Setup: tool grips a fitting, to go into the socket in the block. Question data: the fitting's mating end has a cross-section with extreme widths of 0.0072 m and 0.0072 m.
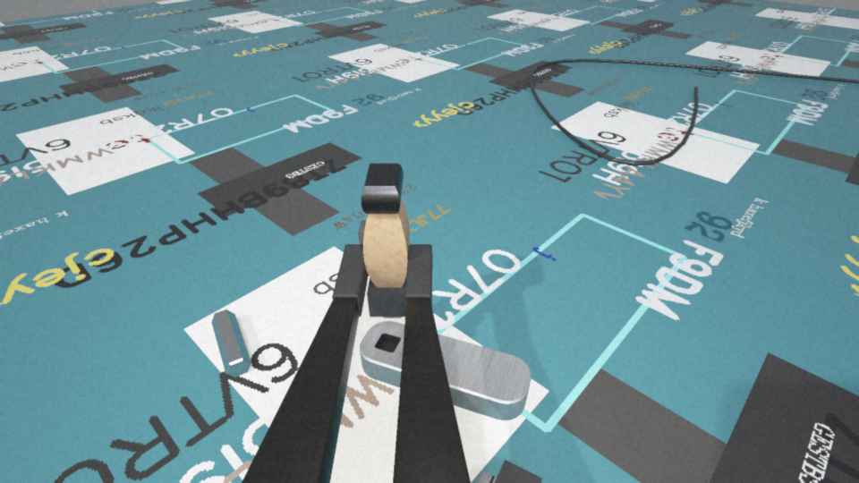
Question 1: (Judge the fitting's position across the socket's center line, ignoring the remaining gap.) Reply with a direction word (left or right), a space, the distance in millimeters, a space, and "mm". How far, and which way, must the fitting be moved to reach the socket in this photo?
left 2.8 mm
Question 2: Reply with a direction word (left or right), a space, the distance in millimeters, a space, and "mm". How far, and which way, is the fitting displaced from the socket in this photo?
right 2.8 mm
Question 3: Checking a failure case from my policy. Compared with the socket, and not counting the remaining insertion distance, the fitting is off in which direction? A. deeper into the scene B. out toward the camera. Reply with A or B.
A
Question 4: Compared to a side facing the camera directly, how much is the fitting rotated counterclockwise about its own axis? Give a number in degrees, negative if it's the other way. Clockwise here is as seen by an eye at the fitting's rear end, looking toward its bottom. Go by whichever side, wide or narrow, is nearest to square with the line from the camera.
-7
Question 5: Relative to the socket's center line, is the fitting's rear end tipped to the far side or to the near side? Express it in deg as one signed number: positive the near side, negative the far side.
0
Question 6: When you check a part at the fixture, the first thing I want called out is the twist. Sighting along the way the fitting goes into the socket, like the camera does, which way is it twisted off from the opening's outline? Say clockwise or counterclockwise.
counterclockwise
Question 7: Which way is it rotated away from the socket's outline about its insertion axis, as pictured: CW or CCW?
CCW
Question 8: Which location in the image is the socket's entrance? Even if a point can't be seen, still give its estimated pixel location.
[387, 342]
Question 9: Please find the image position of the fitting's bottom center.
[392, 311]
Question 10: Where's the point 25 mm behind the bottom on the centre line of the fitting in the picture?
[388, 260]
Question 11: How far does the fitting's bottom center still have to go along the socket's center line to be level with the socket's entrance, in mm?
11.9 mm
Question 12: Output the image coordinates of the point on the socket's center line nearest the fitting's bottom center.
[385, 320]
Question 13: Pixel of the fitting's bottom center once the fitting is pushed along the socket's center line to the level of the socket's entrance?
[394, 333]
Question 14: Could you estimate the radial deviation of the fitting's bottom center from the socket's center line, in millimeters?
5.1 mm
